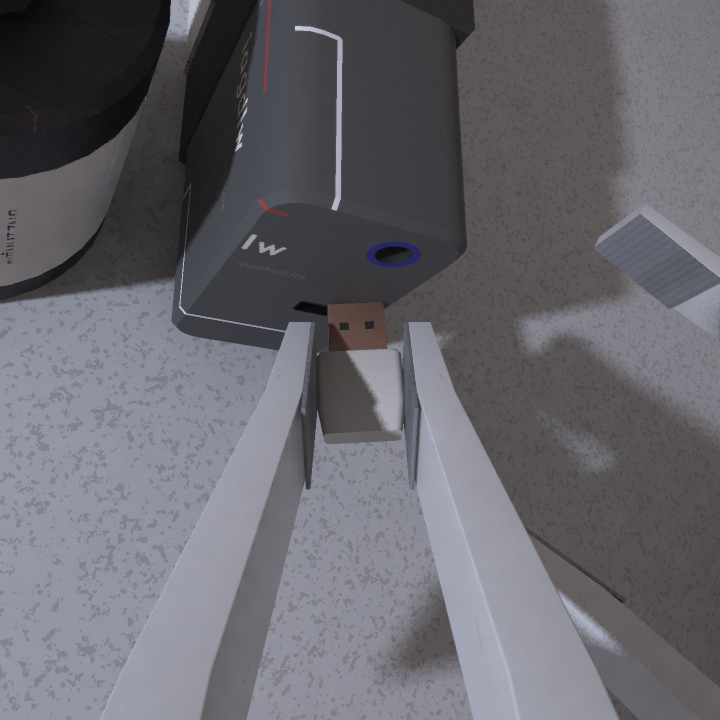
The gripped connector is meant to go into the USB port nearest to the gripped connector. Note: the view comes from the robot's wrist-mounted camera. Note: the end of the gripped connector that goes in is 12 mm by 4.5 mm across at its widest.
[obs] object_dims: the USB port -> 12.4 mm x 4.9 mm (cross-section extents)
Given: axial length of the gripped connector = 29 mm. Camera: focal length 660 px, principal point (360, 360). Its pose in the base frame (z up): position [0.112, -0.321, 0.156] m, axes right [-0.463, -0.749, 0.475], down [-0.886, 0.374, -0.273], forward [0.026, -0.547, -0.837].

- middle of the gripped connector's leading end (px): (355, 307)
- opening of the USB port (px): (323, 310)
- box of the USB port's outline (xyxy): [292, 301, 353, 318]
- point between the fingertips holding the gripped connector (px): (360, 359)
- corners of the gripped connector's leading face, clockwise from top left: (327, 303), (383, 300), (383, 311), (328, 314)
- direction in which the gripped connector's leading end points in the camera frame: [-0.05, -0.90, 0.44]
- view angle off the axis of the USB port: 68°
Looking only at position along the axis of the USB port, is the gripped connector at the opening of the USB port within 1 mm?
yes
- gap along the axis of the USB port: 0.7 mm
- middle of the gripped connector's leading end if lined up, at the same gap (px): (323, 313)
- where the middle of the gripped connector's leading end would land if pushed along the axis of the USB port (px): (355, 304)
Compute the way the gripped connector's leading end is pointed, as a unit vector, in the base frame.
[0.83, -0.54, -0.15]
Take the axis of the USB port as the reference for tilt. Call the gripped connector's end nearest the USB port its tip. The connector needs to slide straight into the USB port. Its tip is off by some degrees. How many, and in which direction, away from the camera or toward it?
8 degrees, away from the camera.
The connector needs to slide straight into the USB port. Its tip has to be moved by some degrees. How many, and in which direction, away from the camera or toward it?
8 degrees, toward the camera.
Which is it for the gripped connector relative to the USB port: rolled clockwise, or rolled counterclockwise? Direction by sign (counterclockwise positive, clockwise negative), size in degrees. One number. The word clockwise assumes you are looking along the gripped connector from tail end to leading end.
28
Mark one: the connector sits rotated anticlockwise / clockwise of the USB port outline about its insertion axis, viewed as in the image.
anticlockwise
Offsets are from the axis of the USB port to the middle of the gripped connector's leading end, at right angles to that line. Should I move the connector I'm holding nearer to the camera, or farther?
I should move it farther.
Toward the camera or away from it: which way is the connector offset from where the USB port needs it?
Toward
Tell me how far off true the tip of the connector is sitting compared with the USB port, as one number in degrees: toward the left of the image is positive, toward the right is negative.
3°
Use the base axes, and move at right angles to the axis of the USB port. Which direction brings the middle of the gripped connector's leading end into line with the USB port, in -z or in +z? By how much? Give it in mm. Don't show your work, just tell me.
-z, 6.2 mm
